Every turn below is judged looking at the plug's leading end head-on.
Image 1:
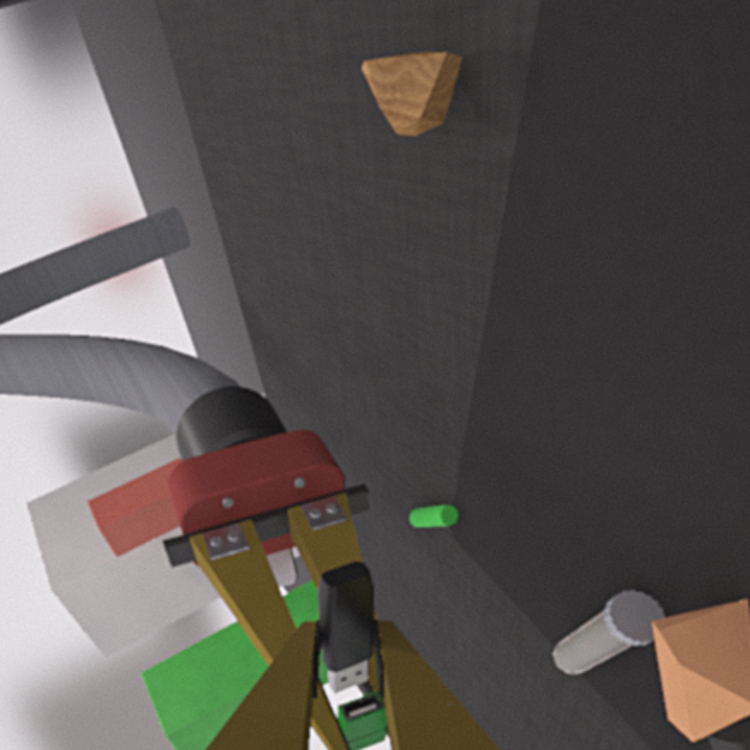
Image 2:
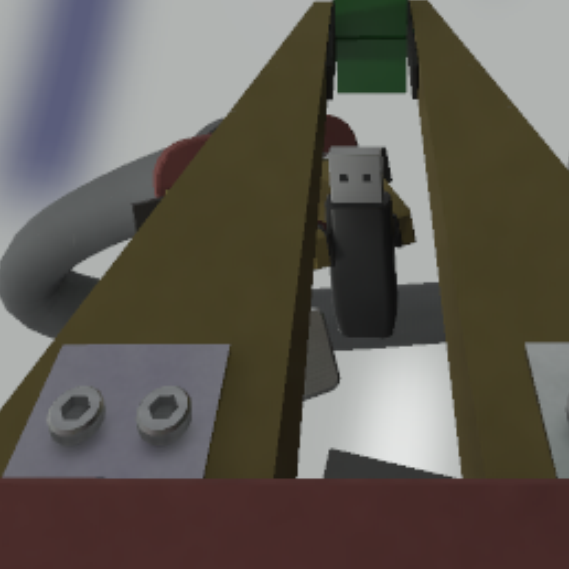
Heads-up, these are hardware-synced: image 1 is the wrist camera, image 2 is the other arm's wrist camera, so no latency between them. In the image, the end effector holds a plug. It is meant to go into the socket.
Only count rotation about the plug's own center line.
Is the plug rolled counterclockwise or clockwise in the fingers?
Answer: Clockwise
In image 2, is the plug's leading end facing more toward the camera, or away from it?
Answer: Toward
